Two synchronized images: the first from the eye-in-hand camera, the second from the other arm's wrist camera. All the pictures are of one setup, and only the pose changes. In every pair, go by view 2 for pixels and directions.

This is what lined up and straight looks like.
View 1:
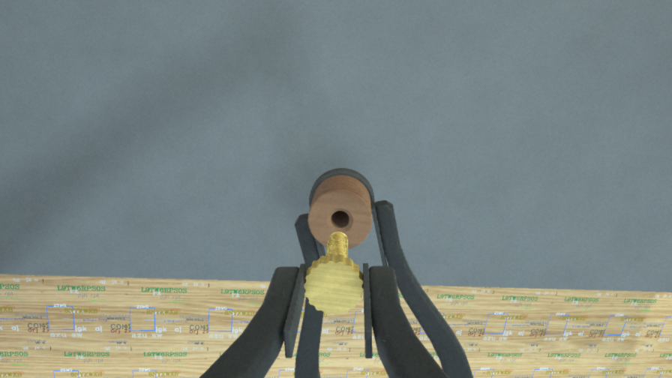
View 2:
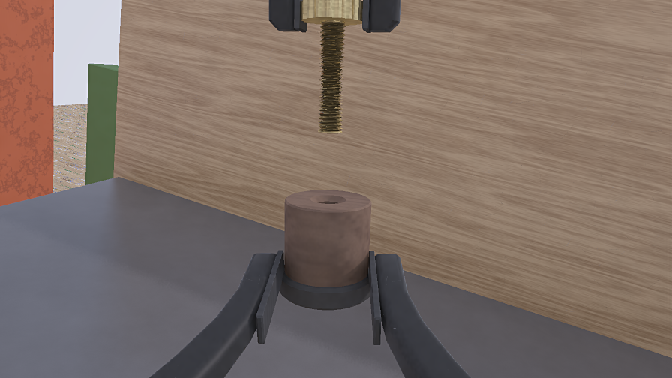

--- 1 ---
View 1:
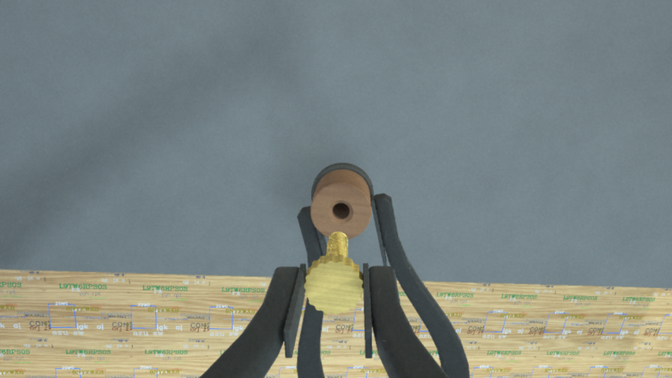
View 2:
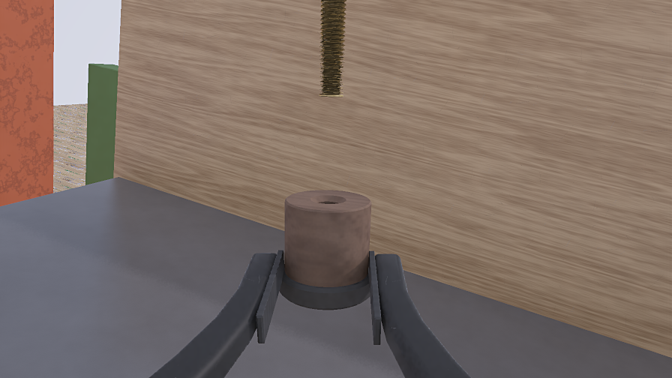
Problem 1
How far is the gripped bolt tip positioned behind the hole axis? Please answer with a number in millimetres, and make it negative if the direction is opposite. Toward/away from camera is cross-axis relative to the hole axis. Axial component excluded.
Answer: 0.0
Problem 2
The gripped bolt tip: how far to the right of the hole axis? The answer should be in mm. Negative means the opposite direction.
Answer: 0.0
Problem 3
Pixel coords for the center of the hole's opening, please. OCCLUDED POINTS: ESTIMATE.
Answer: [328, 199]
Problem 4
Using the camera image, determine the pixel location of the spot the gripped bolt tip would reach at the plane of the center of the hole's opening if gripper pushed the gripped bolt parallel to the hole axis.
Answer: [328, 199]

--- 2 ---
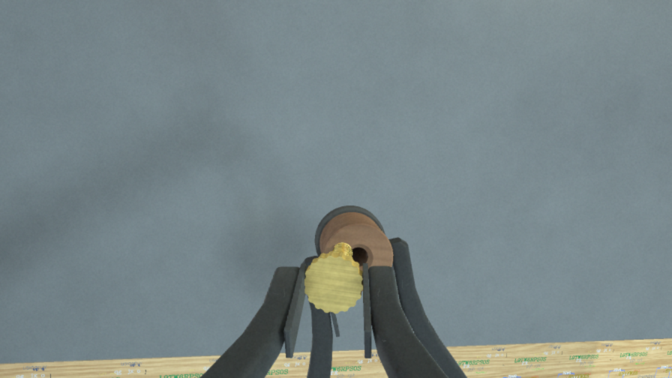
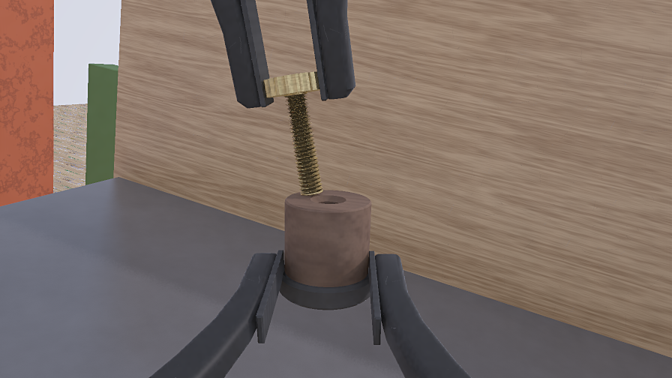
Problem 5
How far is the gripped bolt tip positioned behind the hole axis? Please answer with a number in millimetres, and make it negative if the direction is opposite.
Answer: 3.6
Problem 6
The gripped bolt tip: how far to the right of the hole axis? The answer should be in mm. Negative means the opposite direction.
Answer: -4.1
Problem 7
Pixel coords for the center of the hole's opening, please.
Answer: [328, 199]
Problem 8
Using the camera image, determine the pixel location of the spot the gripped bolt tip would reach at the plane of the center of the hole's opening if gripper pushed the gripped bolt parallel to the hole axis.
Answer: [311, 195]

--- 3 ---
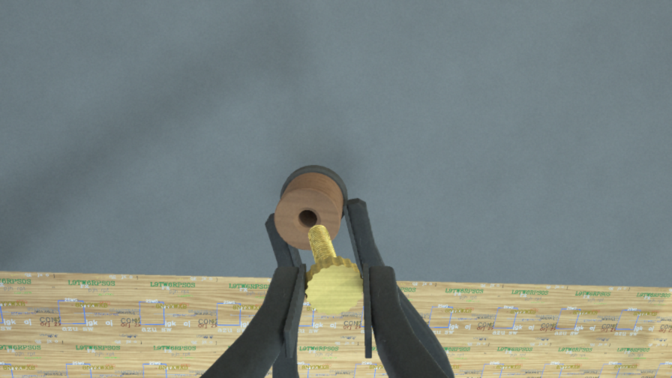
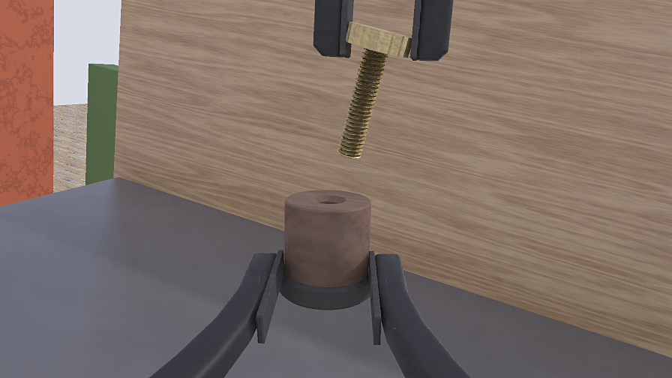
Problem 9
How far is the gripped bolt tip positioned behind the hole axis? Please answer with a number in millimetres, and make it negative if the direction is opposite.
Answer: -0.7
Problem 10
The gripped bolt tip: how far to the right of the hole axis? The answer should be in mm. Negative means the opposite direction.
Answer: 4.6
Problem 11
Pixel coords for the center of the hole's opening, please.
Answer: [328, 199]
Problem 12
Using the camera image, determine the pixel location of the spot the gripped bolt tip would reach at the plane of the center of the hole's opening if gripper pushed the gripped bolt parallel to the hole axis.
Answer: [347, 200]
